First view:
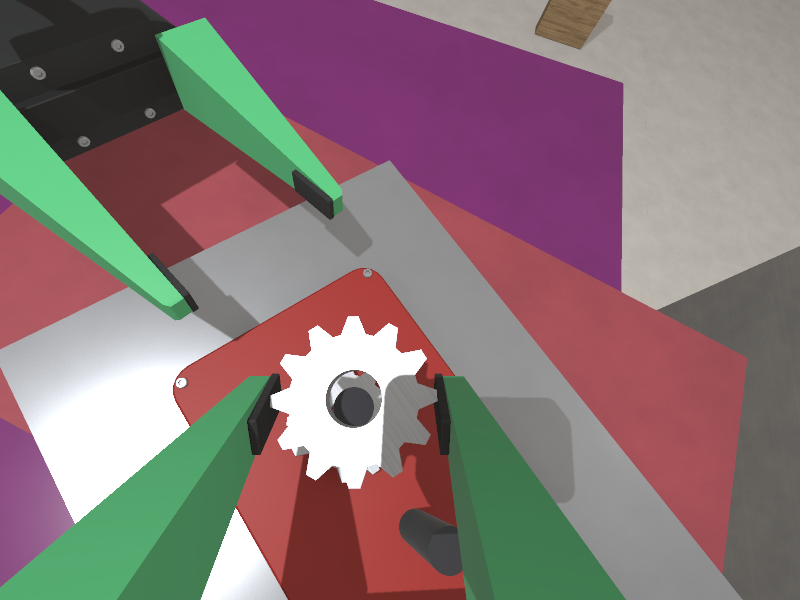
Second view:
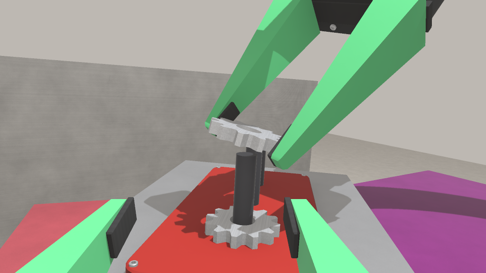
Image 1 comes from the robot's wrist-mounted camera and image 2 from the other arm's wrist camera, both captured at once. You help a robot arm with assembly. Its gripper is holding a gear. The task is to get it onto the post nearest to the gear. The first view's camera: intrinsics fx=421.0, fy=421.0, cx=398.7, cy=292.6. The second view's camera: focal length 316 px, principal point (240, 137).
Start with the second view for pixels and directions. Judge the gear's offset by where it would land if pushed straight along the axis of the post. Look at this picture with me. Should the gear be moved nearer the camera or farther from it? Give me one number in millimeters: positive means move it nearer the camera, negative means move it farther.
-1.2 mm
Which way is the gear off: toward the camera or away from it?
Toward the camera, 1.2 mm.
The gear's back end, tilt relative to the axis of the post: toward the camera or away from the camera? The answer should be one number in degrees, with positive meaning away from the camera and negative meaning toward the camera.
-1
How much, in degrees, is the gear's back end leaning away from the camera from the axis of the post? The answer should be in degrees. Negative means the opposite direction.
-1
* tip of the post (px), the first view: (354, 407)
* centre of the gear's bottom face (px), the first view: (356, 398)
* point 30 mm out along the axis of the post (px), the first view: (363, 393)
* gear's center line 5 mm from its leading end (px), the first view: (354, 398)
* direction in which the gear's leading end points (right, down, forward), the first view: [0.00, 0.24, 0.97]
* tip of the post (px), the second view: (246, 154)
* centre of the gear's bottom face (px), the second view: (245, 140)
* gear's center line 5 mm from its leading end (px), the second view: (247, 132)
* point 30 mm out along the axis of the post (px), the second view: (249, 104)
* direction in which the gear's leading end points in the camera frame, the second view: [-0.28, 0.95, 0.17]
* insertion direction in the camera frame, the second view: [-0.06, 0.99, 0.16]
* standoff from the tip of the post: 8.6 mm
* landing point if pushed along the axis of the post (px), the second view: (244, 154)
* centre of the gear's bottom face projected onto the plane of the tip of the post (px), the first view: (354, 402)
